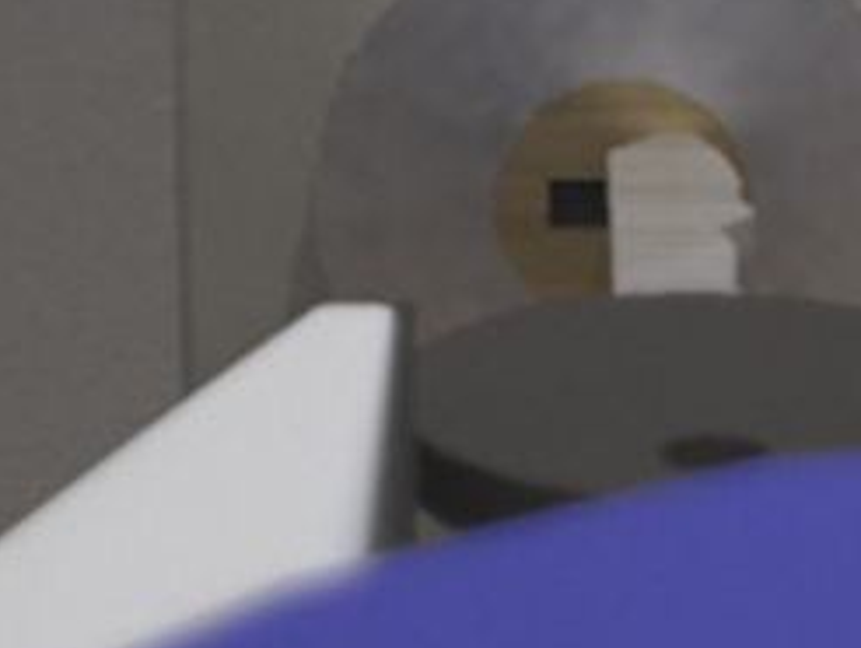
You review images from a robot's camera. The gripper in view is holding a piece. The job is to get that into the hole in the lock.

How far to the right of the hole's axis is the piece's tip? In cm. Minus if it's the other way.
+0.25
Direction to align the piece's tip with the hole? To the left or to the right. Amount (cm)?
0.25 cm left
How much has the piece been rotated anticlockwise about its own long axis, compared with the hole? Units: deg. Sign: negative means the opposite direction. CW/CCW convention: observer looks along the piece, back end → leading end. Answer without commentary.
0
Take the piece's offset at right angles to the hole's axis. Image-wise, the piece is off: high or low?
High
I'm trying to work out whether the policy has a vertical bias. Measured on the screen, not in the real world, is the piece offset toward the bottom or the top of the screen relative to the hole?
Top
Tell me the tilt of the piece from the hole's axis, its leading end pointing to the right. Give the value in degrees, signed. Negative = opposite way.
+1
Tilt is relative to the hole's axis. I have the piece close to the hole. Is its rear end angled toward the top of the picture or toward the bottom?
Bottom
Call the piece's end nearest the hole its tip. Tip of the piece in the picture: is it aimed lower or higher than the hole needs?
higher
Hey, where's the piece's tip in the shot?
(674, 154)
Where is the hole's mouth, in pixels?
(621, 204)
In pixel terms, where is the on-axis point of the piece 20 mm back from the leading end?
(689, 282)
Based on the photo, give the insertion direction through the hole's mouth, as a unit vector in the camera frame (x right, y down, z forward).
[0.00, -0.28, 0.96]
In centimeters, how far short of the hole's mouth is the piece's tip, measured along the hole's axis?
Hard to tell when looking along the axis: about 0.00 to 1.50 cm. A side view would help.
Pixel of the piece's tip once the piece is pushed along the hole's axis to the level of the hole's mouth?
(674, 153)
